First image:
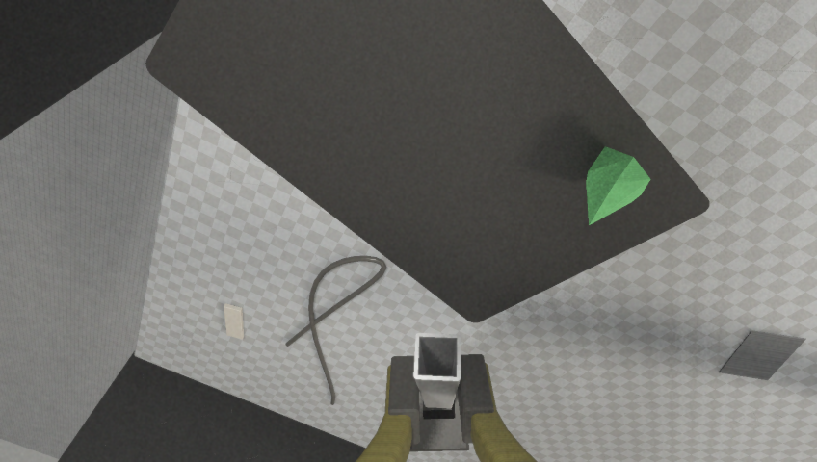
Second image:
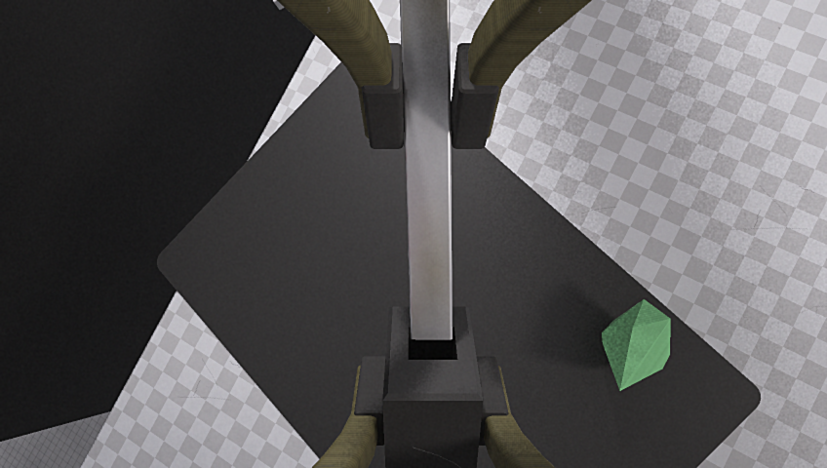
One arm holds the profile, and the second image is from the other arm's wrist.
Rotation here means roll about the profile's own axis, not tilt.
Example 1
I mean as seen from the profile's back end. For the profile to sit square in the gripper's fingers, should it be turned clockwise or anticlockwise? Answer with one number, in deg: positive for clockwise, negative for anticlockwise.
-4

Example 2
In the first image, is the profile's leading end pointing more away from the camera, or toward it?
Away

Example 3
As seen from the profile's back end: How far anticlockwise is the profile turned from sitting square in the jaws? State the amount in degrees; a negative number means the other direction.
-4
